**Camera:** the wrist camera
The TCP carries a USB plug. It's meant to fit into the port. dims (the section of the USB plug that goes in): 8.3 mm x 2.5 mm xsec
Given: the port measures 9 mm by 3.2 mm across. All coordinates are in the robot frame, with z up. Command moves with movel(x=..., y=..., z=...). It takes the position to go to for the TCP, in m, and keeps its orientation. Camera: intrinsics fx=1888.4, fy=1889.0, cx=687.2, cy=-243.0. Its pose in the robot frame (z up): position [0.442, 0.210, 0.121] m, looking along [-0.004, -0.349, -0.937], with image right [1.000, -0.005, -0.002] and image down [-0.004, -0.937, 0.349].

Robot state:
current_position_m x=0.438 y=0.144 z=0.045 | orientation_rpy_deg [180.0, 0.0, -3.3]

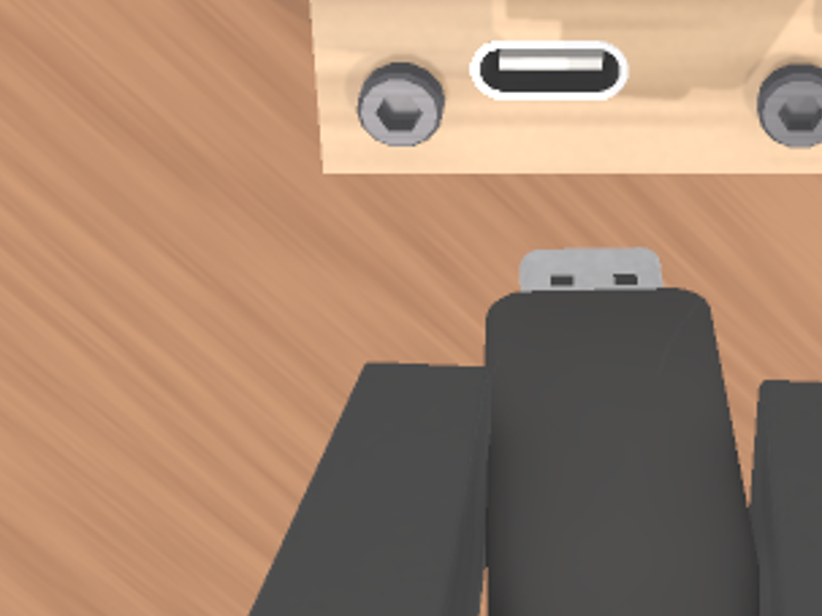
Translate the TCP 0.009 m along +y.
movel(x=0.438, y=0.153, z=0.045)
